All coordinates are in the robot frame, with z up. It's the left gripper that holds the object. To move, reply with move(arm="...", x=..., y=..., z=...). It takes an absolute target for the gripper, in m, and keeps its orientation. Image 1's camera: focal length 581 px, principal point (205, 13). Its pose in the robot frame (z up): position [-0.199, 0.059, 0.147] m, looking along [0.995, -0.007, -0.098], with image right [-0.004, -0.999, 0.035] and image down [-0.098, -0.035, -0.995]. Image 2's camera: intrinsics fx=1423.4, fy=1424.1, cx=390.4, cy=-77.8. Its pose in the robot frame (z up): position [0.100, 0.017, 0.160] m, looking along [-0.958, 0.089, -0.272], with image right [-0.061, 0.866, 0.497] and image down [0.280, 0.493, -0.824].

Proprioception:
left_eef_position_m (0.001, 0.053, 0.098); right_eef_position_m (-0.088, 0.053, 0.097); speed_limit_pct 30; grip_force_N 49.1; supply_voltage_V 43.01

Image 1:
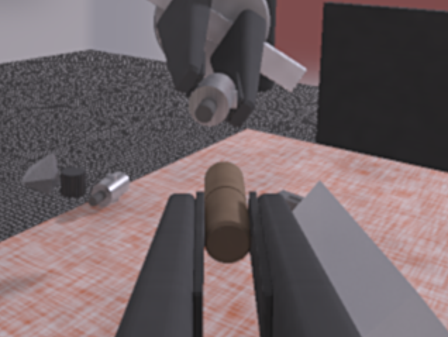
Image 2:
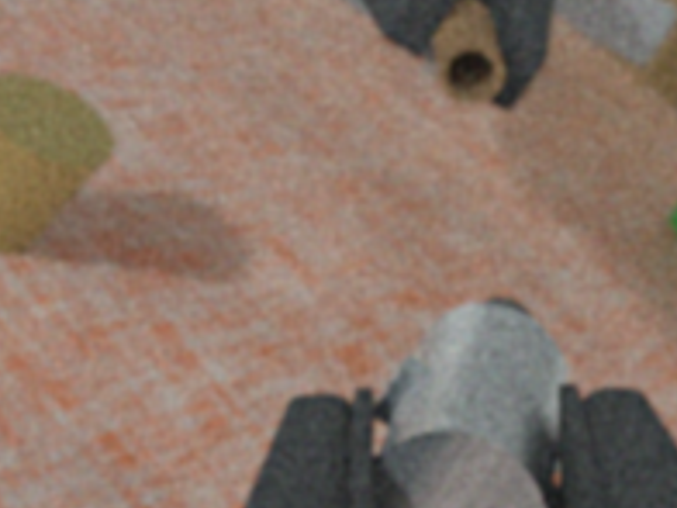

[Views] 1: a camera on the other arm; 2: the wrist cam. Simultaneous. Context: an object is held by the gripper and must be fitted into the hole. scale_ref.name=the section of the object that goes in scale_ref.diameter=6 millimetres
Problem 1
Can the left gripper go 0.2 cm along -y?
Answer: move(arm="left", x=0.001, y=0.051, z=0.098)
